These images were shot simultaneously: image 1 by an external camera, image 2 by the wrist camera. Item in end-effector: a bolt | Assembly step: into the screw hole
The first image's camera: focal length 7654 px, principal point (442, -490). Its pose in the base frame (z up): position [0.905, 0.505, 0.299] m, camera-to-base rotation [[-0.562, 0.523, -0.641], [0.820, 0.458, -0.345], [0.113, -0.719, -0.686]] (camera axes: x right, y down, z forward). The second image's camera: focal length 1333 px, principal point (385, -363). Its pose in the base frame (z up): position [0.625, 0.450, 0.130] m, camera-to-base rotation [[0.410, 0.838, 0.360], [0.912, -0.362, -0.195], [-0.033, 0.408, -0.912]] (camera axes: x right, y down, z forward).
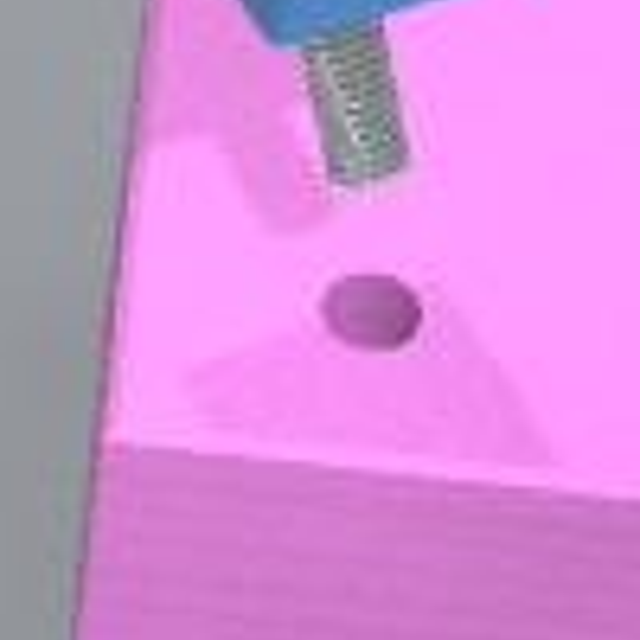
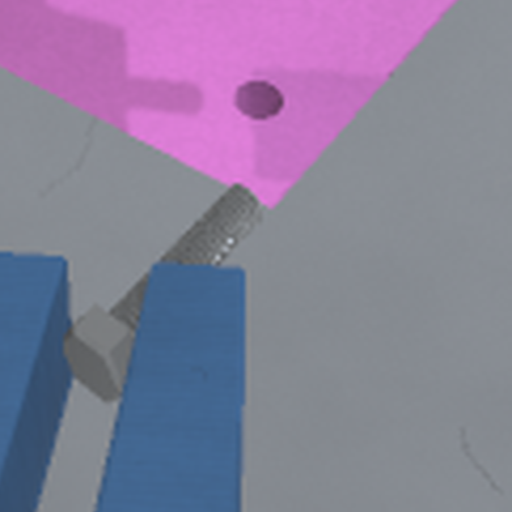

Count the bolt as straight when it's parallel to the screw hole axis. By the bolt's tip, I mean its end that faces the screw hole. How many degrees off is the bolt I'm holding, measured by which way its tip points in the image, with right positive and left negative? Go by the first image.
20°
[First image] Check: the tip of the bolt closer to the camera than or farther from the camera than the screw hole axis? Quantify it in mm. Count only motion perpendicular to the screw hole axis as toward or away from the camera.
closer, 1.1 mm
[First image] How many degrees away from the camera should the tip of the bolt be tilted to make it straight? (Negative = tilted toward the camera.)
26°
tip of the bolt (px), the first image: (369, 171)
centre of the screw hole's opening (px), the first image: (371, 310)
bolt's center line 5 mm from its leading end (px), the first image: (348, 68)
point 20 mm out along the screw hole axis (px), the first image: (420, 15)
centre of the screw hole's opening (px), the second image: (258, 100)
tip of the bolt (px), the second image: (246, 202)
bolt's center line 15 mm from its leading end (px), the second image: (126, 329)
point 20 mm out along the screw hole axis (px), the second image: (228, 280)
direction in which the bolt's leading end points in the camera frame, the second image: [0.56, -0.35, 0.75]
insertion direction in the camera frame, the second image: [0.03, -0.41, 0.91]
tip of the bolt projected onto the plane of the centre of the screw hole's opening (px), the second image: (261, 112)
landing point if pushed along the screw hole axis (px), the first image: (344, 325)
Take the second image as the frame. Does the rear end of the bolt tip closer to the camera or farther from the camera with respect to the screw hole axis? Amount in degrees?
farther, 7 degrees
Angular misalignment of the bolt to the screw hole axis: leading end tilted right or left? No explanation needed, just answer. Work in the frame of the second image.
right
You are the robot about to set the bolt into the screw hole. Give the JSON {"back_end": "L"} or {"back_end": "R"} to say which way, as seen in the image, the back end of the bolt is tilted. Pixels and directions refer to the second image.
{"back_end": "L"}
